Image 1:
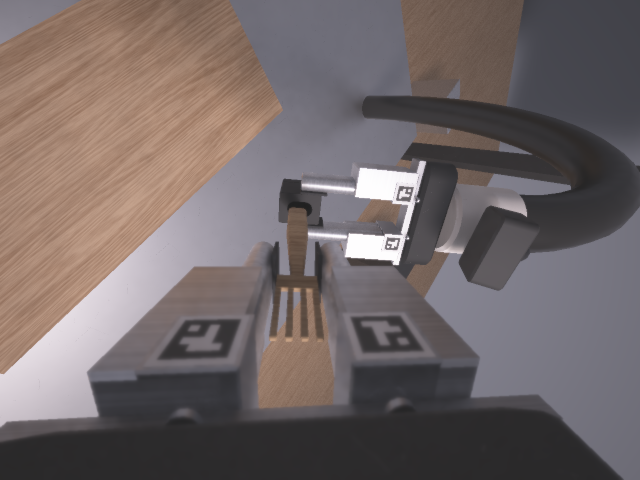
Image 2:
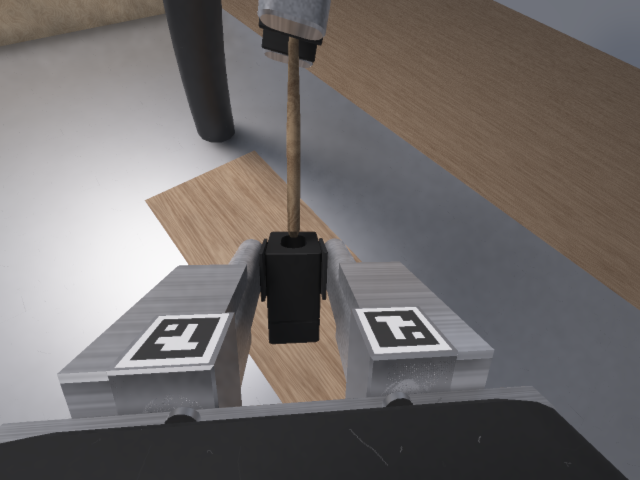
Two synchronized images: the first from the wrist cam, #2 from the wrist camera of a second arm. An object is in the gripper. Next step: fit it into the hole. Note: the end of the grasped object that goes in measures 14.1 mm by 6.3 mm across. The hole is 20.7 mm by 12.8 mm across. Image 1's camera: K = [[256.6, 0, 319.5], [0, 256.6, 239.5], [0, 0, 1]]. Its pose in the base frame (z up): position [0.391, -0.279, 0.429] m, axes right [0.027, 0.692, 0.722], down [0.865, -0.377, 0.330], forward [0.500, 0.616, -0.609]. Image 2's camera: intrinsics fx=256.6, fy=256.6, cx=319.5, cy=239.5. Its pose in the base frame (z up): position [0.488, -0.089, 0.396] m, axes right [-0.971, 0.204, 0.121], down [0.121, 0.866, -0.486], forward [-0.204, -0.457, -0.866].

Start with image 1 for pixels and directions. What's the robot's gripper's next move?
It's lined up and straight, so push it straight in.
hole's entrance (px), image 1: (299, 209)
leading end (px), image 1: (297, 210)
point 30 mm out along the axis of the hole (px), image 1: (300, 222)
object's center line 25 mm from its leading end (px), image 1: (297, 221)
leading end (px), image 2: (293, 235)
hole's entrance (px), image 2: (293, 241)
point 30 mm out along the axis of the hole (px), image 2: (293, 181)
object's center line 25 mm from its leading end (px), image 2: (293, 186)
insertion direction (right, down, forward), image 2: [-0.03, 0.94, 0.33]
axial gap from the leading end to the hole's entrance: 3 mm
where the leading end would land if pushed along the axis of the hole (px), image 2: (293, 239)
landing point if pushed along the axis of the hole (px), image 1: (297, 209)
